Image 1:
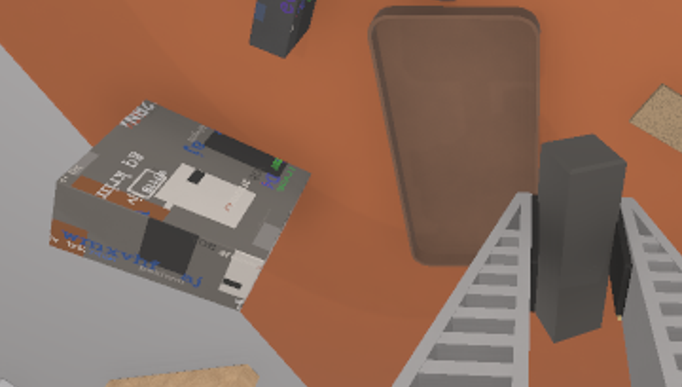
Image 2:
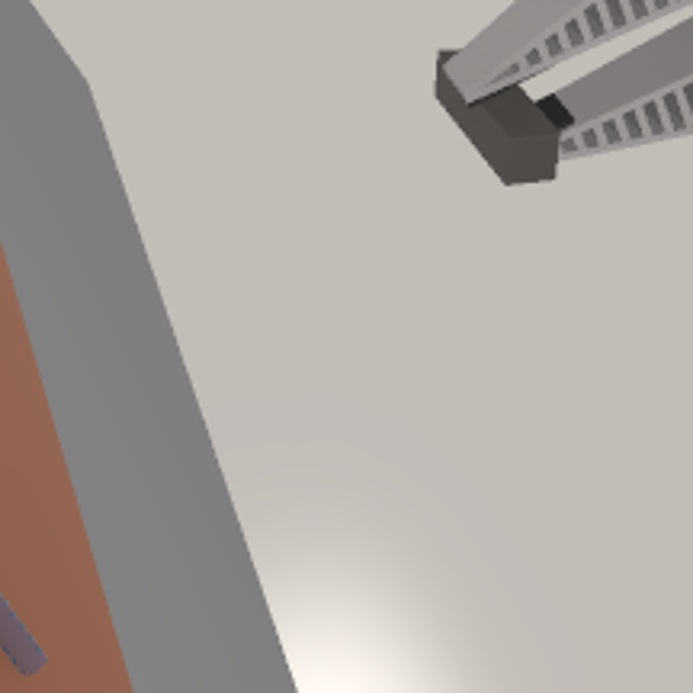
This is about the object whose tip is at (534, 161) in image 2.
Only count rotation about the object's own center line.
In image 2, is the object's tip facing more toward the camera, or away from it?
Toward
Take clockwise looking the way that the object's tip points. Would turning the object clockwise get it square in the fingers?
Yes
